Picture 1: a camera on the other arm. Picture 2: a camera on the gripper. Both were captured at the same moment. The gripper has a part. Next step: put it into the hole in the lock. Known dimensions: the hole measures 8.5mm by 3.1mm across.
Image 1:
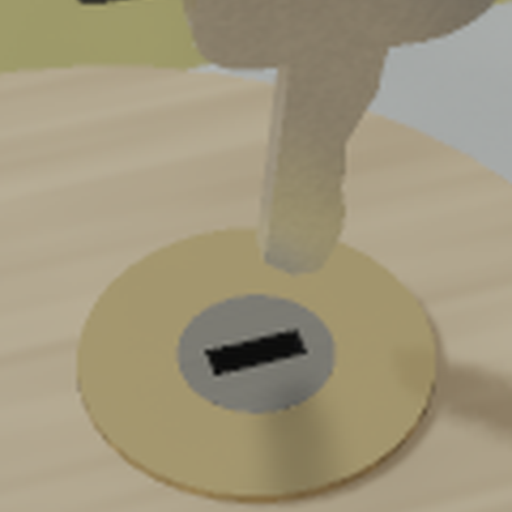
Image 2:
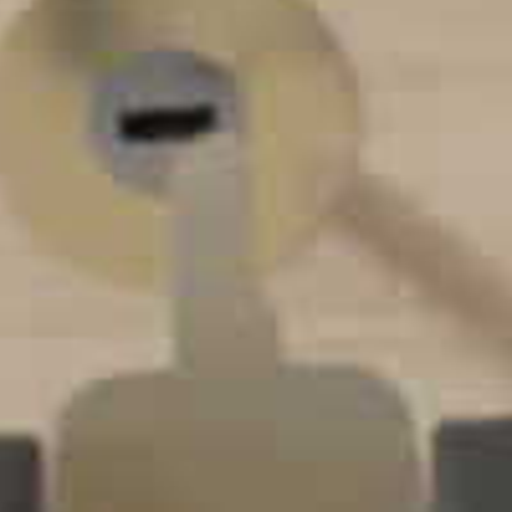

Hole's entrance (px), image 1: (256, 352)
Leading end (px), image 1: (302, 261)
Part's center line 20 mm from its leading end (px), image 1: (324, 119)
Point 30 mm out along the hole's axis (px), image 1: (254, 93)
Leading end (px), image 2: (221, 146)
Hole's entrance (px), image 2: (168, 124)
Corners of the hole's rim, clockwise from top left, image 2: (116, 110), (217, 104), (219, 138), (119, 144)
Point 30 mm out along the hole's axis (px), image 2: (159, 273)
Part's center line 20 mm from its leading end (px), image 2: (228, 298)
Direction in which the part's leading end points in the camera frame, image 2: [-0.09, -0.46, 0.88]
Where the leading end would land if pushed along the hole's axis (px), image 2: (220, 108)
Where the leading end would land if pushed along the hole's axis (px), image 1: (301, 331)
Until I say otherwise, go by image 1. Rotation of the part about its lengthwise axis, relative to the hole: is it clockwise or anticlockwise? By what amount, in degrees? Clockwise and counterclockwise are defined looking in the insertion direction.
2.0 degrees clockwise
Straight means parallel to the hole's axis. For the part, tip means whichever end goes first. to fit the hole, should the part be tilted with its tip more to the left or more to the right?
right
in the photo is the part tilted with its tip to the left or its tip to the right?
left
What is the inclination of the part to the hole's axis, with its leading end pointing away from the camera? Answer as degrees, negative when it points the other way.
11.0
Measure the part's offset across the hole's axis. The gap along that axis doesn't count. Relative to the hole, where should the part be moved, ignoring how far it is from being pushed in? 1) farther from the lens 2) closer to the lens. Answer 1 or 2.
2
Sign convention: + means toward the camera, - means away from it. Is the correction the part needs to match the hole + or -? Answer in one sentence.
The correction is +.
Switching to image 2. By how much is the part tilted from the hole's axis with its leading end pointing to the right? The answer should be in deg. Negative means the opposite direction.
-1.5
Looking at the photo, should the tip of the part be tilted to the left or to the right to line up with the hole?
To the right.
